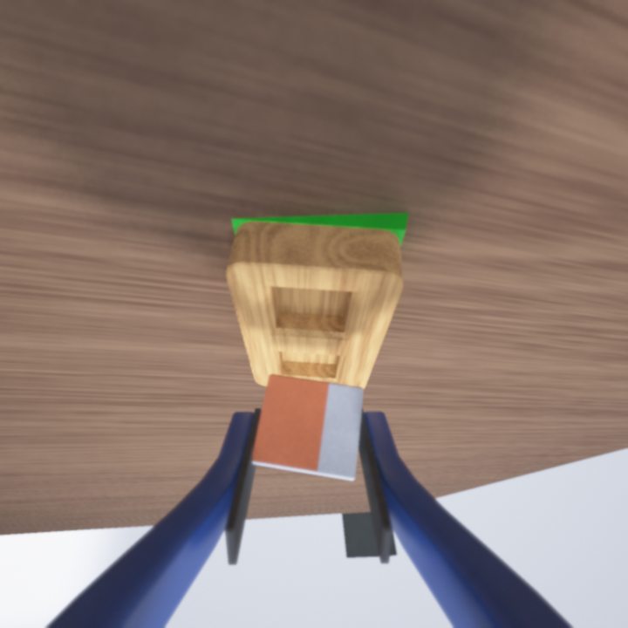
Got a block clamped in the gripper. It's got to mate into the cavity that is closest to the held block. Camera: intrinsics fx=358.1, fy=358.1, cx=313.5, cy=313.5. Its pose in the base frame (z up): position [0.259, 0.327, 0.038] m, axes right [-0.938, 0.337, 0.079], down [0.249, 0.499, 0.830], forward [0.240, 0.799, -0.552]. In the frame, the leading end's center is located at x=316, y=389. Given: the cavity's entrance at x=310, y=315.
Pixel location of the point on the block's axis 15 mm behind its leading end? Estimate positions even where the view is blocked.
x=307, y=447
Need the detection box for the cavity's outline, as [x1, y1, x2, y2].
[269, 290, 352, 337]
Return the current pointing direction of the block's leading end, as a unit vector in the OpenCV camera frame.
[0.15, -0.91, 0.40]
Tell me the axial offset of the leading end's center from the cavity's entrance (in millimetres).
25.3
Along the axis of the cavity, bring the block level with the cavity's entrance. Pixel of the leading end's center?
x=321, y=313
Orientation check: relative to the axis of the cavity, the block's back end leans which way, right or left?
Left
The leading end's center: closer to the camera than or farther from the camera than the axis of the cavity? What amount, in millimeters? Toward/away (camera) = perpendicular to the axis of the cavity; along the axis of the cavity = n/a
1.9 mm closer
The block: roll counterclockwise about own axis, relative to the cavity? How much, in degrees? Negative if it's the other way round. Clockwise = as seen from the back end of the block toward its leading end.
+1
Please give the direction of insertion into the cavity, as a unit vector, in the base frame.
[-0.13, 0.05, -0.99]
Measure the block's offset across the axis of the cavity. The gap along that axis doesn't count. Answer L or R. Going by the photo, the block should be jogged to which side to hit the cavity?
L
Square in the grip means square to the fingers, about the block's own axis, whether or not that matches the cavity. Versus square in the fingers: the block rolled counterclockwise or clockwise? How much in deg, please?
1° counterclockwise
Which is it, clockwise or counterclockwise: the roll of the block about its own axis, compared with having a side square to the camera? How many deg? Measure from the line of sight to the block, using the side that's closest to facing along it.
2° counterclockwise
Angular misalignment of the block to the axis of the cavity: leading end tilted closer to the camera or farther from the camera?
Closer
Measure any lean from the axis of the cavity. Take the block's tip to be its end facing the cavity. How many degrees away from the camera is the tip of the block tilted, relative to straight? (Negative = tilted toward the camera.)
-10°
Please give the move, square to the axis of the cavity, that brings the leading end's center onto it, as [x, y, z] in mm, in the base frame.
[3.8, 0.5, -0.5]
